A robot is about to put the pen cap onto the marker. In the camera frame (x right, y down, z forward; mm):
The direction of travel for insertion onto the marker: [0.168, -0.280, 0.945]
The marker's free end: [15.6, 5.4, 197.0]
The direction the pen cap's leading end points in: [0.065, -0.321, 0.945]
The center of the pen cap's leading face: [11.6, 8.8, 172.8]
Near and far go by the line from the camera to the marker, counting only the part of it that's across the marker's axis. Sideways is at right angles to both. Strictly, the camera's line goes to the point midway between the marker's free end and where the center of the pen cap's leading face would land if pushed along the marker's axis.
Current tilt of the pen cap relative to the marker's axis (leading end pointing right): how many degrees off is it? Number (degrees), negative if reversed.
-6
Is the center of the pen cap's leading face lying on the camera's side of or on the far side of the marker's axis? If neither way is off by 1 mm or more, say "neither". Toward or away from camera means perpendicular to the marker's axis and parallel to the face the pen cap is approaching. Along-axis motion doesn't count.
Camera's side
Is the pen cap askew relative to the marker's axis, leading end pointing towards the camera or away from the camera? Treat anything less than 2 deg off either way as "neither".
neither
